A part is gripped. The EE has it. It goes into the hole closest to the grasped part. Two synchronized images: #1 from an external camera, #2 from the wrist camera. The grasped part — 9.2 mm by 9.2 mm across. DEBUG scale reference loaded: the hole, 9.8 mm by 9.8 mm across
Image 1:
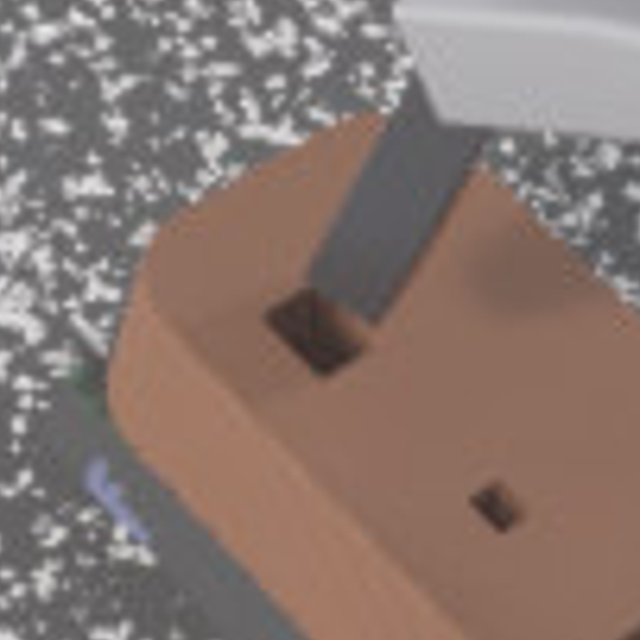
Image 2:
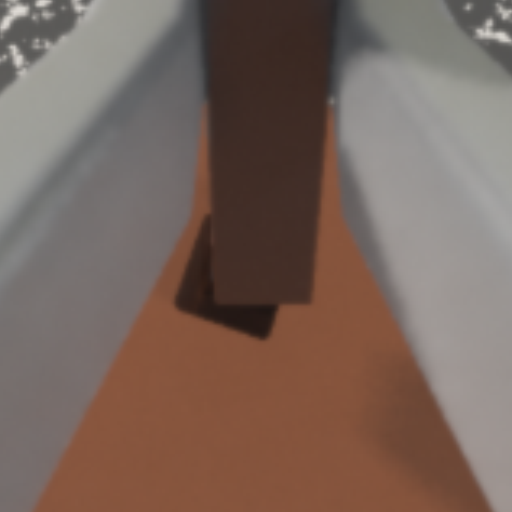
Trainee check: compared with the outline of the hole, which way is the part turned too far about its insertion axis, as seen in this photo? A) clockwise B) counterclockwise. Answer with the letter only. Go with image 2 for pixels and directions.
B
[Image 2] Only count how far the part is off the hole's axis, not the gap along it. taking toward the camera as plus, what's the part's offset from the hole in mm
+0.8 mm
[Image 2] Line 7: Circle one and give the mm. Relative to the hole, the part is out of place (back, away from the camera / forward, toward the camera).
Forward, toward the camera, 0.8 mm
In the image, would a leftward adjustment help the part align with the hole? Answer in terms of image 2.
Yes
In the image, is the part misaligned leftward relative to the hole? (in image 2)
No
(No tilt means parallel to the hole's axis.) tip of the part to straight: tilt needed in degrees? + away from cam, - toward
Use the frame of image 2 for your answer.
-6.2°
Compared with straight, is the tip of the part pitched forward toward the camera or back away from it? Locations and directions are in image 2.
The tip is pitched back away from the camera.
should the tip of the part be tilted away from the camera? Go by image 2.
no
